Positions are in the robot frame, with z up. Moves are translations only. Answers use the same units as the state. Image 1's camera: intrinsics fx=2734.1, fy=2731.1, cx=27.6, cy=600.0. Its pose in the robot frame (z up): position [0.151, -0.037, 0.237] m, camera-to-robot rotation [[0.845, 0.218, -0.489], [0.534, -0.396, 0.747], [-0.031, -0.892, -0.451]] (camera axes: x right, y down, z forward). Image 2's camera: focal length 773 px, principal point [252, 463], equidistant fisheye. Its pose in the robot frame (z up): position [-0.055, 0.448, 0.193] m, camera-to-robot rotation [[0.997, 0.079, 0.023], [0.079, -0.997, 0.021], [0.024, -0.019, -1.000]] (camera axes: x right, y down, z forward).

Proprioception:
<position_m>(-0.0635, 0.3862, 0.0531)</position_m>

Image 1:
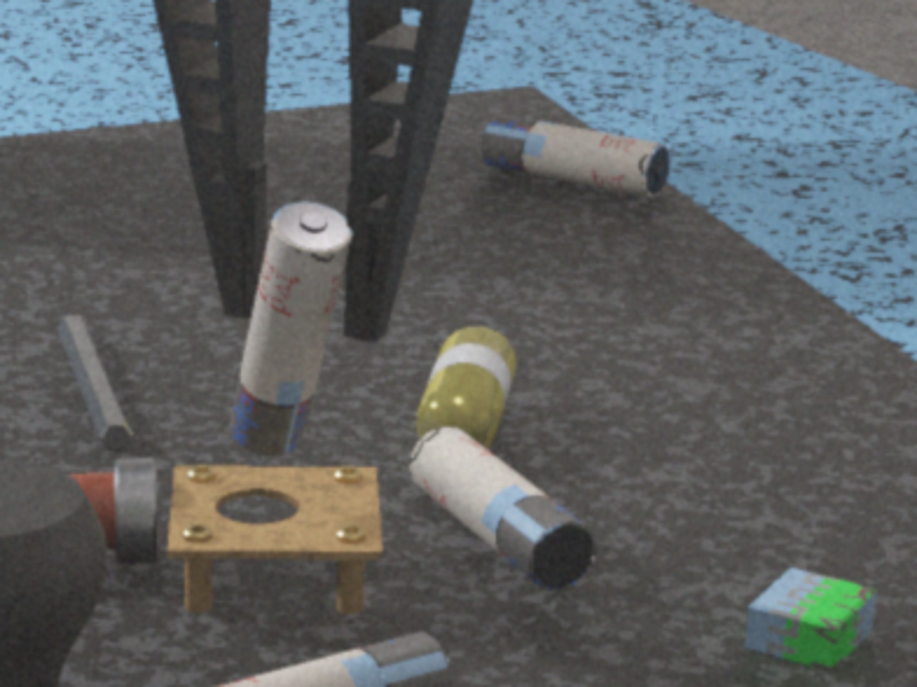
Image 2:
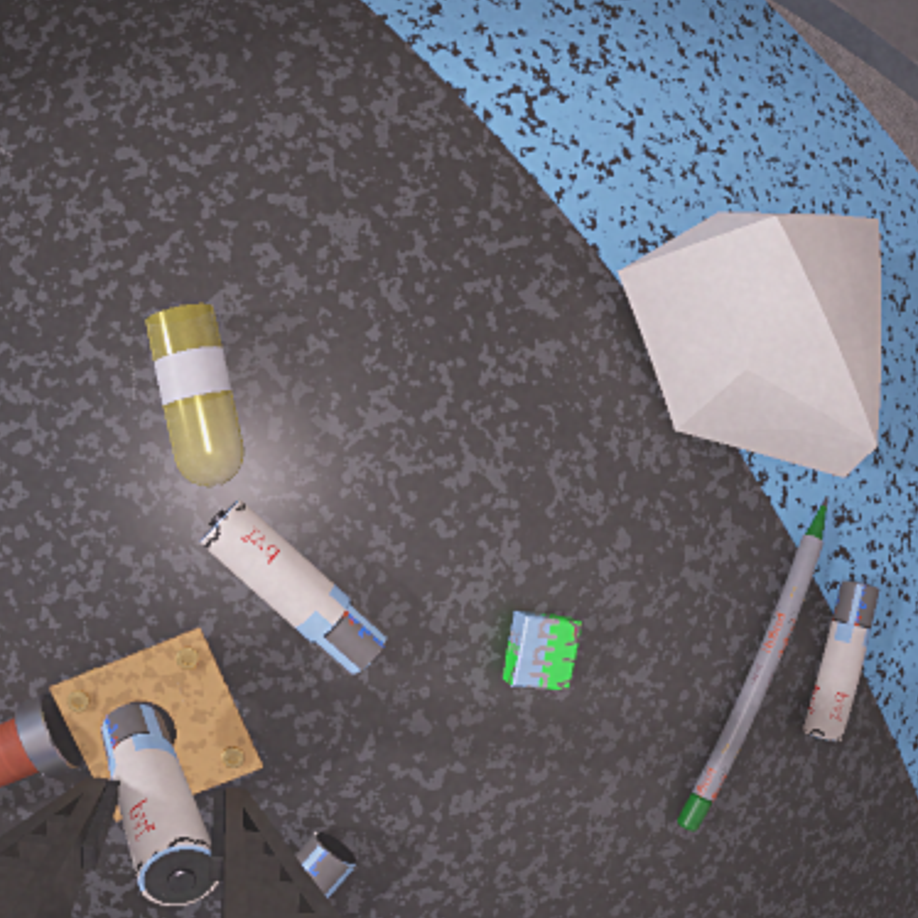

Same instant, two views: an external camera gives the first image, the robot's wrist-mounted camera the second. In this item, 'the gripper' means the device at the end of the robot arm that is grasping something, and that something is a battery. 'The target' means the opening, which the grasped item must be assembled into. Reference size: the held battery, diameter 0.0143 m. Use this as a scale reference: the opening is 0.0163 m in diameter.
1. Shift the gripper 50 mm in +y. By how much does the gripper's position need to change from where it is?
(0.0000, 0.0500, 0.0000)
